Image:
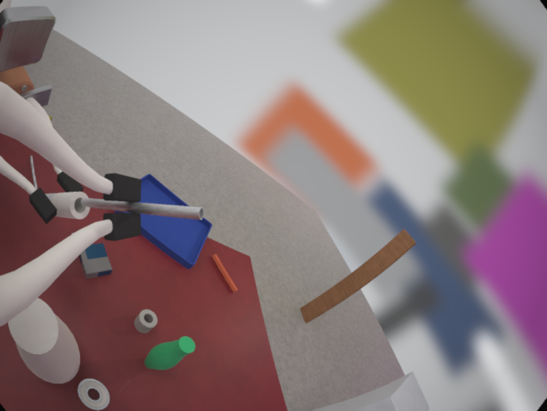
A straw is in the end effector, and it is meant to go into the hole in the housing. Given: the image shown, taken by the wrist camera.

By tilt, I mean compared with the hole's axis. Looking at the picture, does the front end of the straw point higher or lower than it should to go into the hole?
higher

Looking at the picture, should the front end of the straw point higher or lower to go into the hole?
lower

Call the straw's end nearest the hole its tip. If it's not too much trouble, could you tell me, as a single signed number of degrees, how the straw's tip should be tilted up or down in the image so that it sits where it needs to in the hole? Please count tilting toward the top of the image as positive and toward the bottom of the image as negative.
-3°

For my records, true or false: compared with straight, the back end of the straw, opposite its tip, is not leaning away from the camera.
False

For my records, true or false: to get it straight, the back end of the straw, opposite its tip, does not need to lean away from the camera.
True

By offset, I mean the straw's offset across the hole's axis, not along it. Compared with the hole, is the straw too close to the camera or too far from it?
Too far

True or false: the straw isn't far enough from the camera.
False

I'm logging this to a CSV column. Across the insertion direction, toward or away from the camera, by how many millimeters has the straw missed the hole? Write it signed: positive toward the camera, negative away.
-1.2

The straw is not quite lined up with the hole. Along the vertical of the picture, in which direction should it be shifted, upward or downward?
Downward

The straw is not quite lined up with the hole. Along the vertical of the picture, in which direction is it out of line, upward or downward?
Upward

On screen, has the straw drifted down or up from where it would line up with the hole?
Up
